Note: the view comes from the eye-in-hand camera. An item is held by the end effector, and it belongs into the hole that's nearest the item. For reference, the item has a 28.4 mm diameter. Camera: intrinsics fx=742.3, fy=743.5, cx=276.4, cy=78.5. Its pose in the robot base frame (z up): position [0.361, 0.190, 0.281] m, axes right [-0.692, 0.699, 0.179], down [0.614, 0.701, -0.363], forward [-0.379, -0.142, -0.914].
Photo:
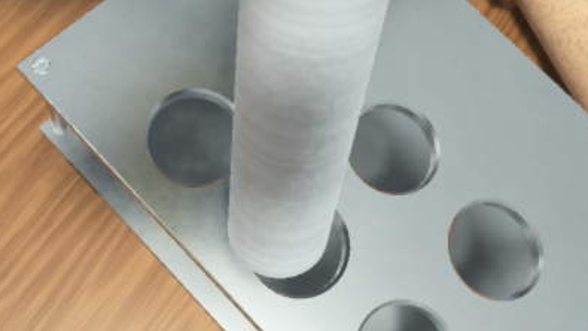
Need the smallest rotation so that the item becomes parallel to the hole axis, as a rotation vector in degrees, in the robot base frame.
[-18, 10, 0]

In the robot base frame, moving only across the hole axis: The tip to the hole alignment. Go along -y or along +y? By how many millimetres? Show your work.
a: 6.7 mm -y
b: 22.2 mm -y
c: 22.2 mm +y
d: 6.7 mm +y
Move right ≈ 7.3 mm, along [-0.70, 0.71, 0.00]
Move toward the bottom of the picture ≈ 2.2 mm, along [0.71, 0.70, 0.00]
y: 7.3 × 0.71 + 2.2 × 0.7 = 6.7 mm
=> d

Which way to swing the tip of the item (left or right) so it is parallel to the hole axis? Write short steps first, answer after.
Tip at (277, 231)
50 mm back along its center line: (294, 123)
If it were straight, that would be at (318, 191)
The difference has a component of 20.4 px left
At about 4.31 px/mm, that's 20.4 / 4.31 = 4.7 mm
Its tail end leans asin(4.7 / 50) = 5° that way, so its tip points right
=> left

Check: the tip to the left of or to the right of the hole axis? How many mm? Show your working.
Tip at (277, 231), hole at (298, 243)
Gap along the axis ≈ 6.4 mm
Pushed straight in, it lands at (273, 235)
Its miss has a component of 24.6 px left
Scale that way ≈ 3.37 px/mm
Offset = 24.6 / 3.37 = 7.3 mm
=> left, 7.3 mm

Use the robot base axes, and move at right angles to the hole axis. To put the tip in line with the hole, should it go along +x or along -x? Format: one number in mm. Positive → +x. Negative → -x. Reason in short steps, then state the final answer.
Move right ≈ 7.3 mm, along [-0.70, 0.71, 0.00]
Move toward the bottom of the picture ≈ 2.2 mm, along [0.71, 0.70, 0.00]
x: 7.3 × -0.7 + 2.2 × 0.71 = -3.5 mm
=> -3.5

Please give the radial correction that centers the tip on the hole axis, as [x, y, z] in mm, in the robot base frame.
[-3.6, 6.7, 0.0]

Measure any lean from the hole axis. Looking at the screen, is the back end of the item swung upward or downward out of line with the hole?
upward

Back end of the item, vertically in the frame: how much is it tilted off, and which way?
19°, up

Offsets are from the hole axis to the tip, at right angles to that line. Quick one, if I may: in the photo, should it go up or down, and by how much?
Down, 2.2 mm

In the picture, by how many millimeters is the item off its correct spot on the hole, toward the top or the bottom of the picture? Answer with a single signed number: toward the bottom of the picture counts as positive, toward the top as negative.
-2.2 mm

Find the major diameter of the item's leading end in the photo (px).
100 px

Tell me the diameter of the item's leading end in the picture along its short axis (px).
88 px

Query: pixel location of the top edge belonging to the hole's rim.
(298, 194)

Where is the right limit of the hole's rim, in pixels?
(346, 244)

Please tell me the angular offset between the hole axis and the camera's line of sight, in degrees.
15°

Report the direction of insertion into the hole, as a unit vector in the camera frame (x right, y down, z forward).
[-0.18, 0.36, 0.91]
